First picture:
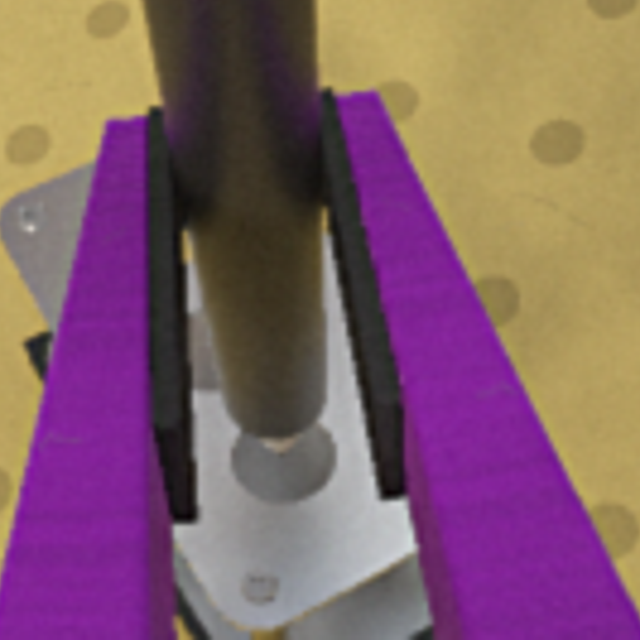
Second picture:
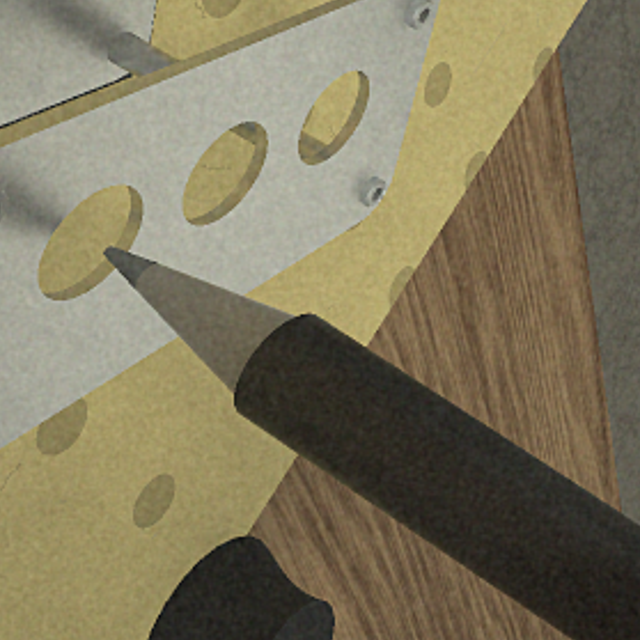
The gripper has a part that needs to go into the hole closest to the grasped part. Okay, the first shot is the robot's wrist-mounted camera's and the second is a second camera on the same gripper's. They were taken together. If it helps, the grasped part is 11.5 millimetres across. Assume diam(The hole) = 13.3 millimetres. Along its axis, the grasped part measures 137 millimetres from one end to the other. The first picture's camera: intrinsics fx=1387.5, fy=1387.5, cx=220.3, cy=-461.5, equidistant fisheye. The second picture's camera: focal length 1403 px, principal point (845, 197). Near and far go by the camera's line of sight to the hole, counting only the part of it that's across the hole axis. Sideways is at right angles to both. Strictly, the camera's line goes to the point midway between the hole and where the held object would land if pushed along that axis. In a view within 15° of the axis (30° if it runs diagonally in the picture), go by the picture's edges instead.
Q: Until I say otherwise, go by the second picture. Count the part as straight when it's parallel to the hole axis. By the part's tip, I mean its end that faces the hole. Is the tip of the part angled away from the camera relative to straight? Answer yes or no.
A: yes

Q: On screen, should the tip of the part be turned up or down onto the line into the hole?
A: down
